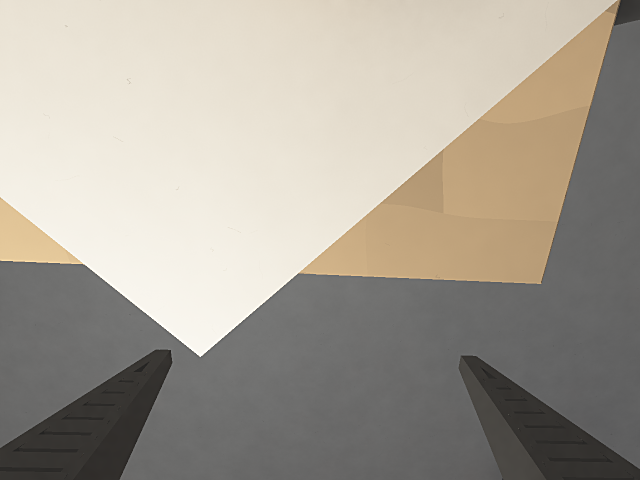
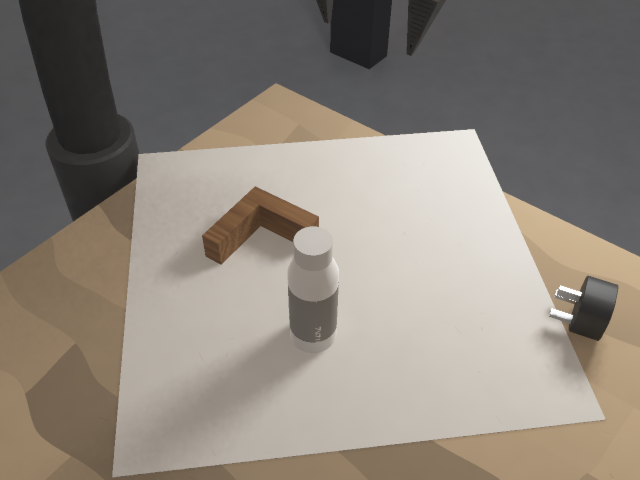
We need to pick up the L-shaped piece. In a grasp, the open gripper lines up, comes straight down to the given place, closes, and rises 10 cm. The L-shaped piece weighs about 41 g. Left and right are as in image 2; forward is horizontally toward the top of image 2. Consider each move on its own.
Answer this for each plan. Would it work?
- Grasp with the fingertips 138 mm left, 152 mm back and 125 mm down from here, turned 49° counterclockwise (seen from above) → Yes
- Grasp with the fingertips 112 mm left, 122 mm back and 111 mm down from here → Yes
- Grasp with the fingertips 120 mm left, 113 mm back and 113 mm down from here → Yes
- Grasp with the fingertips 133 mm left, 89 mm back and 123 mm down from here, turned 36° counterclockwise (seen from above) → No
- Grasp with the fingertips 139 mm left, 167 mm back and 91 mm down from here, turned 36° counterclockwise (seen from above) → No
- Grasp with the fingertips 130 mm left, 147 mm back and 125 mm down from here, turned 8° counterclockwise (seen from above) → Yes
